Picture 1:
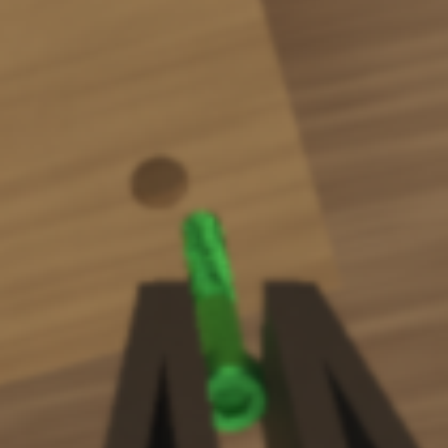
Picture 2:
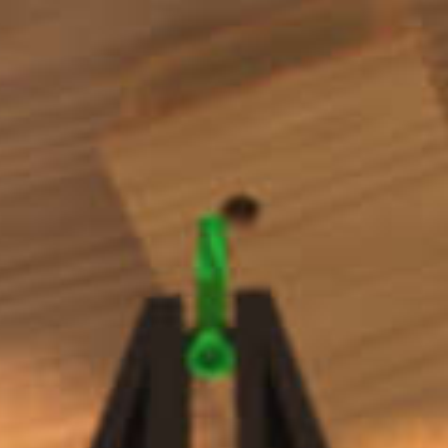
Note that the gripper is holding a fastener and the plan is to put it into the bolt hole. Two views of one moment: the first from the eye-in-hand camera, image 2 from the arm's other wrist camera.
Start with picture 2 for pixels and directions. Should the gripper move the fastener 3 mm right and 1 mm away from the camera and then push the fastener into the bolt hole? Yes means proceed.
Yes. It's already straight, so go ahead.
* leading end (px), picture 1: x=201, y=227
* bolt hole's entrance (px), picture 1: x=159, y=183
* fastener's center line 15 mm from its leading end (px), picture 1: x=221, y=345
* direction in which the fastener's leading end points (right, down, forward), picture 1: [0.00, -0.30, 0.95]
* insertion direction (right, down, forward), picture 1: [-0.03, -0.29, 0.96]
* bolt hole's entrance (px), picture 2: x=240, y=213
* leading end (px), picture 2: x=212, y=225
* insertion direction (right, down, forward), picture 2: [0.04, -0.31, 0.95]
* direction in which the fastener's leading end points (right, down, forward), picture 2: [0.01, -0.29, 0.96]
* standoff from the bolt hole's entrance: 4 mm
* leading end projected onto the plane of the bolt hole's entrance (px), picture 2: x=213, y=202
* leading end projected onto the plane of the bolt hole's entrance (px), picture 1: x=194, y=200
